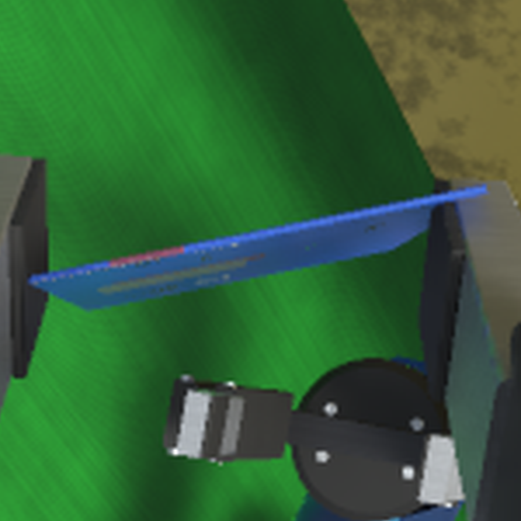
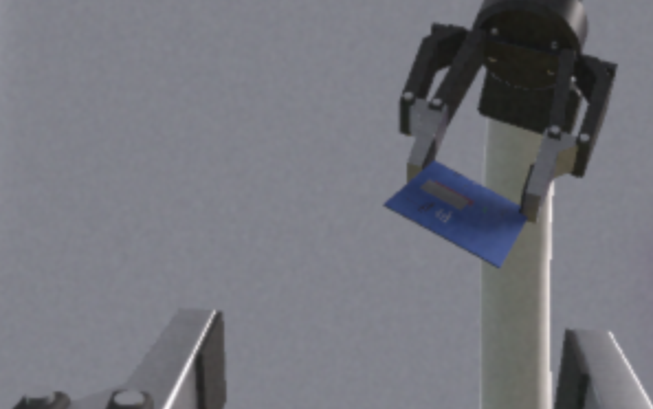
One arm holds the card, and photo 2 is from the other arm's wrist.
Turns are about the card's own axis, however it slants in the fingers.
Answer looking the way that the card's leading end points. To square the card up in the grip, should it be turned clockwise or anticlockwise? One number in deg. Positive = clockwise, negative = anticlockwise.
14
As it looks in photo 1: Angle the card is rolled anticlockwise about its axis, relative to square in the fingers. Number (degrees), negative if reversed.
14
